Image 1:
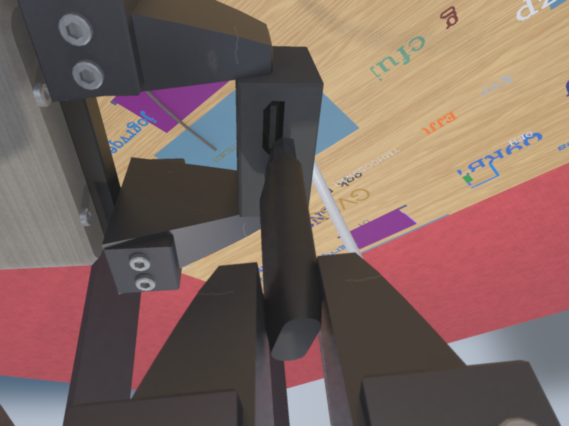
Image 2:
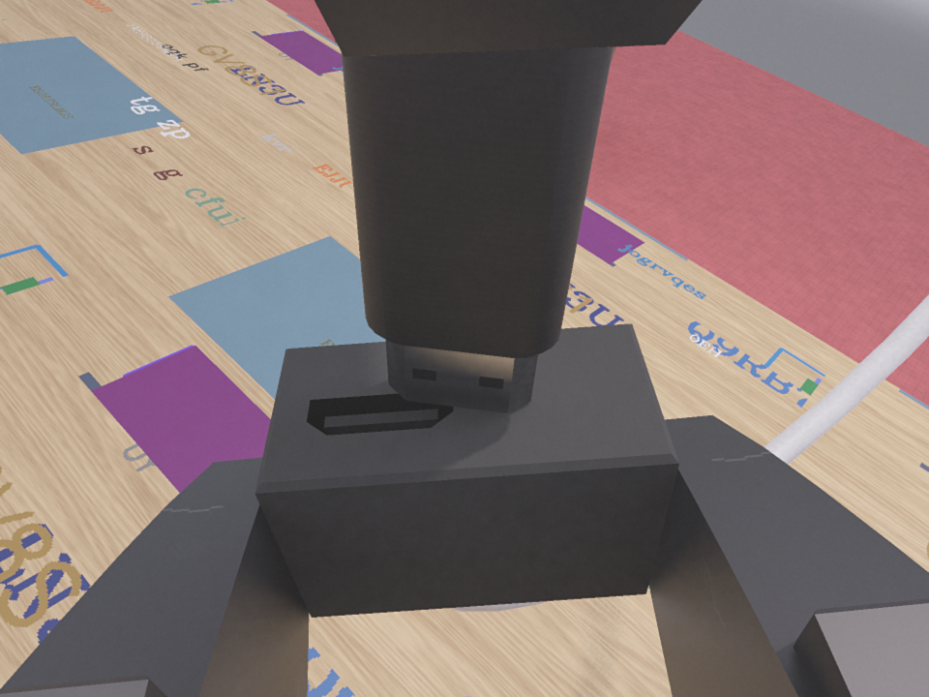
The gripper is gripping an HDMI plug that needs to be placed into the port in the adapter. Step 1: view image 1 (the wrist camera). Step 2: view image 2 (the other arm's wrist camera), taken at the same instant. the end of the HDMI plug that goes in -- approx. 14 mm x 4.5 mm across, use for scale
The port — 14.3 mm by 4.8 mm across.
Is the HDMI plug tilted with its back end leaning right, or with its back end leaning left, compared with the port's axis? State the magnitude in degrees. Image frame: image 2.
right, 5°

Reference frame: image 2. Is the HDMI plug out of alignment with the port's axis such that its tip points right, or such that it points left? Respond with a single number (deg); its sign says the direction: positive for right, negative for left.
-5

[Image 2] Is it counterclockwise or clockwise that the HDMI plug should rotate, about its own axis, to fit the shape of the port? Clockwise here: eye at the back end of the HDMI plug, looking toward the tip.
counterclockwise

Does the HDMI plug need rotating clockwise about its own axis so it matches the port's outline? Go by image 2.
no

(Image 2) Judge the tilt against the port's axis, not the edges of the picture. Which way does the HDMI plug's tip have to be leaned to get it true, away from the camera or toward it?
Toward

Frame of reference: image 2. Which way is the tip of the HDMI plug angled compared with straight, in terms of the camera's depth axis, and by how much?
Away from the camera, 3°

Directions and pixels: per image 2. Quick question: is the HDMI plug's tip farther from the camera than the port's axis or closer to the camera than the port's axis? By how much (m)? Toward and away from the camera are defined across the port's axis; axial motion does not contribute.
0.000 m

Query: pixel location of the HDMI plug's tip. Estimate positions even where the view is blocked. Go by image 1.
(277, 160)

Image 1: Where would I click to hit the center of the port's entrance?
(273, 129)

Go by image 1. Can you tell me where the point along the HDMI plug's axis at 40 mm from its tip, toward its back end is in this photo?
(291, 298)

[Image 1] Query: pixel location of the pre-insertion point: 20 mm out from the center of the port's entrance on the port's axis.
(282, 179)

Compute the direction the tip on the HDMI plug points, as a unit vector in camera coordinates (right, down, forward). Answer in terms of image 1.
[-0.07, -0.71, 0.70]

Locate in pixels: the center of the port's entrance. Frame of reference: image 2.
(380, 412)

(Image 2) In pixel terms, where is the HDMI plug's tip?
(459, 391)

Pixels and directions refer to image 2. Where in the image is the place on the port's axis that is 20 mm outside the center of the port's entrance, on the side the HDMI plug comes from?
(343, 241)

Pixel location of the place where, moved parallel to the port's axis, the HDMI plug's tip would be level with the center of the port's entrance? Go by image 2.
(460, 396)

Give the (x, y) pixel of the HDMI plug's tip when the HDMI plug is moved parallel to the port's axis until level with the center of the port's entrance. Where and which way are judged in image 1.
(277, 158)
